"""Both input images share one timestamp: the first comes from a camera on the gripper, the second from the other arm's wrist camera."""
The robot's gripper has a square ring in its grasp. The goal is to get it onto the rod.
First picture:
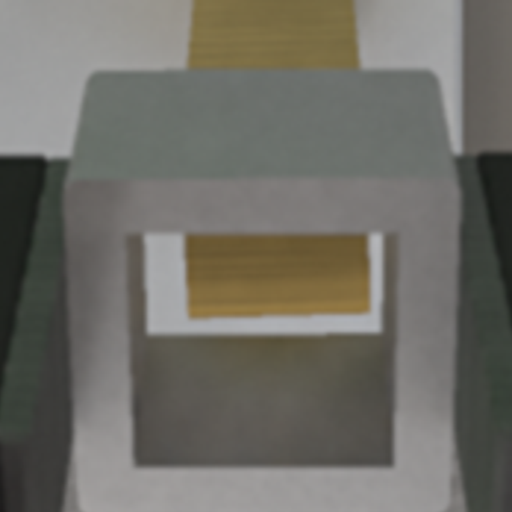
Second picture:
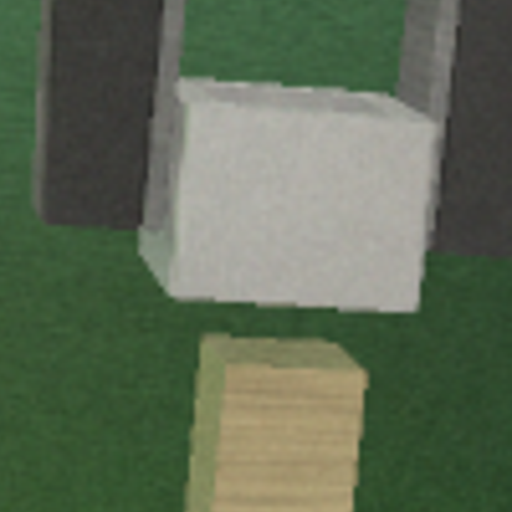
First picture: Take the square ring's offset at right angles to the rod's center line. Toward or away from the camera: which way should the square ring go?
Away from the camera
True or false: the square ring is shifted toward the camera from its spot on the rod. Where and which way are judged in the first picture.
True
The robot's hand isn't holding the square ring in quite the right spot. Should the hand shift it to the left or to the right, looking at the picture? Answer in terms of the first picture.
It should shift it to the right.
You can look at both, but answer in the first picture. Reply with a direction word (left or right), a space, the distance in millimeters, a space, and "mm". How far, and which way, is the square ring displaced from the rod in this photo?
left 0.9 mm
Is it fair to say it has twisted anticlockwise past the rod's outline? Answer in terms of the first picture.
No
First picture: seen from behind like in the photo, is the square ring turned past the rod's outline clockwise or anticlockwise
clockwise
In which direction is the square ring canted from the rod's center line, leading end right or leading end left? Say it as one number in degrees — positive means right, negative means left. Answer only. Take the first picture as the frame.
0
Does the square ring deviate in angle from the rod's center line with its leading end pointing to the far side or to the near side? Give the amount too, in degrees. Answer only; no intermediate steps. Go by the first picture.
0°
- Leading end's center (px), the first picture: (263, 228)
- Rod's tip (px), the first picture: (276, 234)
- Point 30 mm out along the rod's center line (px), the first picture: (277, 439)
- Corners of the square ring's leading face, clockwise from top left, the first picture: (85, 68), (440, 67), (431, 377), (98, 378)
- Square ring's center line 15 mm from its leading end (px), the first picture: (263, 326)
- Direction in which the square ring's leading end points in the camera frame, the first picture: [0.00, -0.42, 0.91]
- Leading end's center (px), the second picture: (273, 282)
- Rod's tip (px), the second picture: (282, 353)
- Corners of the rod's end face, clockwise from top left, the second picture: (201, 335), (335, 342), (366, 372), (226, 365)
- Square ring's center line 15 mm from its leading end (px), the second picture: (287, 135)
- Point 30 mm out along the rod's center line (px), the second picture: (311, 56)
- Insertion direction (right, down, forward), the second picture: [-0.10, 0.97, 0.21]
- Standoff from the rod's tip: 6.5 mm
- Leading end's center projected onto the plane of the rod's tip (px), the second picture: (267, 345)
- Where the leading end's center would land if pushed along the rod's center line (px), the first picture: (264, 190)
